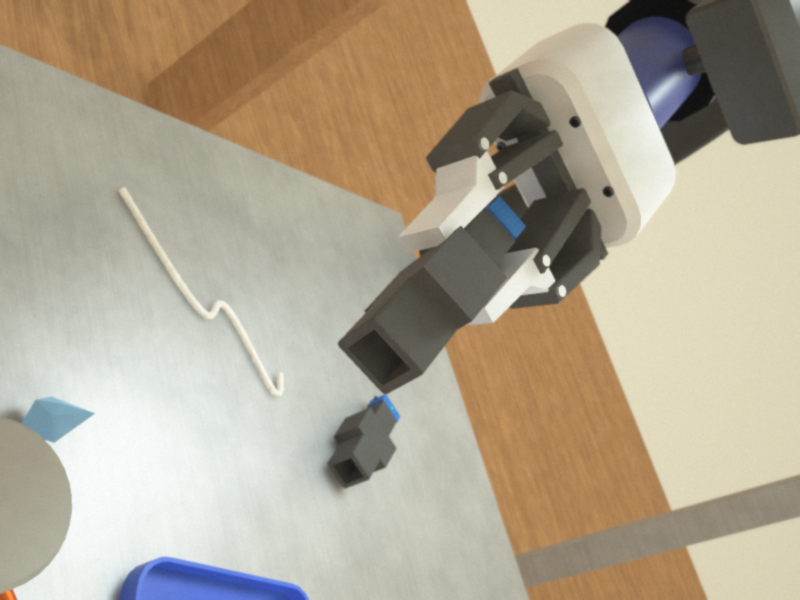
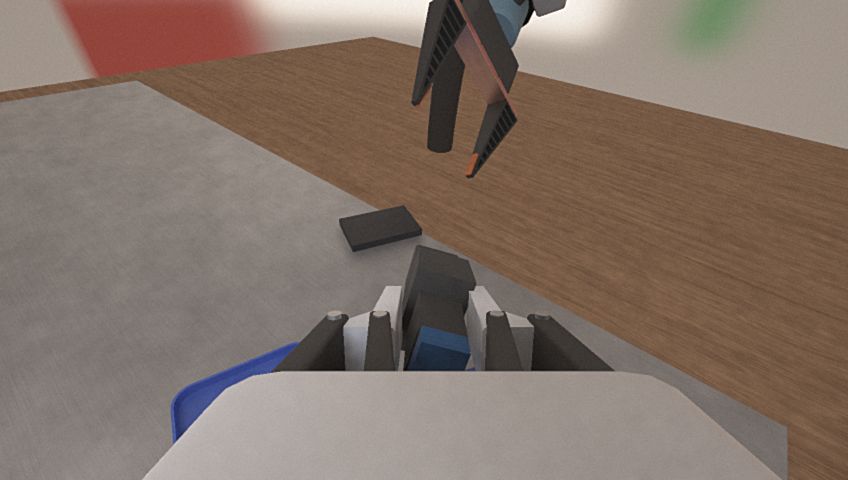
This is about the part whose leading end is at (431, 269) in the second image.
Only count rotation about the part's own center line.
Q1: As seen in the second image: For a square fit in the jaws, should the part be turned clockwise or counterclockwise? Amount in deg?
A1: 16° counterclockwise
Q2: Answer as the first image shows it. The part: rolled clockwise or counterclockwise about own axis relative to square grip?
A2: counterclockwise
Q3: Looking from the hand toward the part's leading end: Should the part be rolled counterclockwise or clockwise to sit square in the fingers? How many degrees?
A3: 16° counterclockwise
